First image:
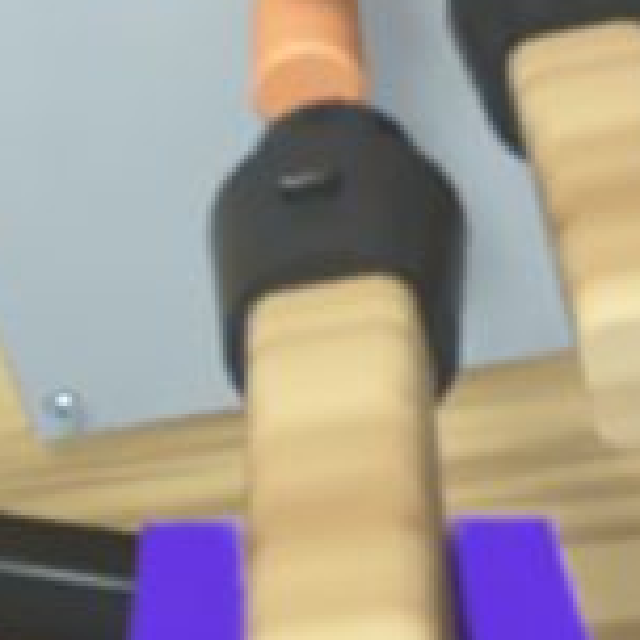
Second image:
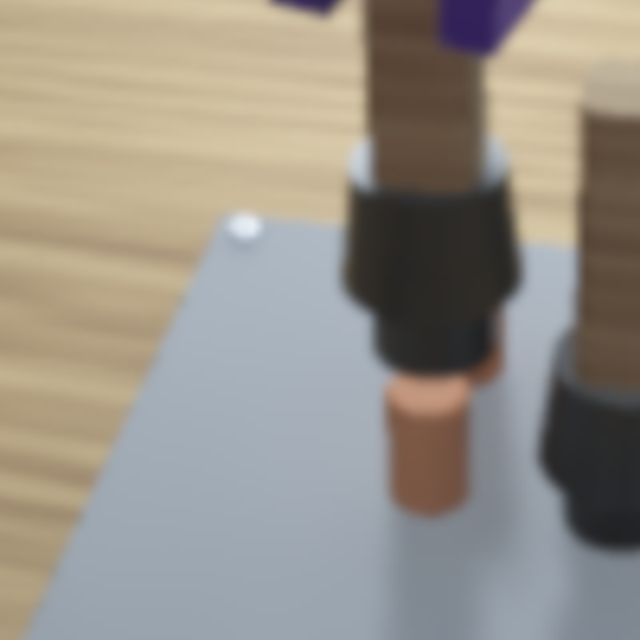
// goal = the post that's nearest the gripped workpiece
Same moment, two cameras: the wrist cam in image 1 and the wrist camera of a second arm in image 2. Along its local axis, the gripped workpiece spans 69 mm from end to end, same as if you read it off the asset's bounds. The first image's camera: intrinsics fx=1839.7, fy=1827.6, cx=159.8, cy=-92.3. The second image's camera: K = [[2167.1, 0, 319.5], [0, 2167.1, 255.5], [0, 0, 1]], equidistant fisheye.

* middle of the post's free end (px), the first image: x=308, y=95
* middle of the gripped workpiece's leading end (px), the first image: x=335, y=171
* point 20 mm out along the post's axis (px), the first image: x=312, y=209
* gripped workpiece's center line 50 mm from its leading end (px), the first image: x=347, y=542
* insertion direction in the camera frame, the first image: [0.05, -0.44, 0.90]
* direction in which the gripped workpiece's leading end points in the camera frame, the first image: [0.07, -0.41, 0.91]
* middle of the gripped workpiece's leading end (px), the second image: x=434, y=344
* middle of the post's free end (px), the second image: x=427, y=390
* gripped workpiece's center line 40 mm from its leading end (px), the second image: x=426, y=75
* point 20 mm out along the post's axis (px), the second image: x=423, y=270
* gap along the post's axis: 10 mm
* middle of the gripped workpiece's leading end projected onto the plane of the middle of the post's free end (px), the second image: x=436, y=404
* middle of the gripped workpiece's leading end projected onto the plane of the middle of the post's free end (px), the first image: x=331, y=114
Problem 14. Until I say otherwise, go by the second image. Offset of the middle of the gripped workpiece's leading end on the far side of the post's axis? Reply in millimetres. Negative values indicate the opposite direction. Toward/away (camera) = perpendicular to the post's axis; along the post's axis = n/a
-3
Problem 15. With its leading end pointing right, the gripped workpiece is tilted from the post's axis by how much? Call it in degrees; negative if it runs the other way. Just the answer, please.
0
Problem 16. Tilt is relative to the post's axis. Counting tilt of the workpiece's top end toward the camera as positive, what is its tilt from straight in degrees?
-2°
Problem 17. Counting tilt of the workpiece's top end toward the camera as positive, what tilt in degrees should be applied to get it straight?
2°
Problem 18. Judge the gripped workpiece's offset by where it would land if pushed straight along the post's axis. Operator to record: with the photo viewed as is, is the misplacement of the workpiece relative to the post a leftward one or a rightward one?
Rightward
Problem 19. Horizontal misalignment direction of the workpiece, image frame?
right
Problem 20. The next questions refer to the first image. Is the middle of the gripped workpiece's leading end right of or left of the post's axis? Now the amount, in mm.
right, 2 mm
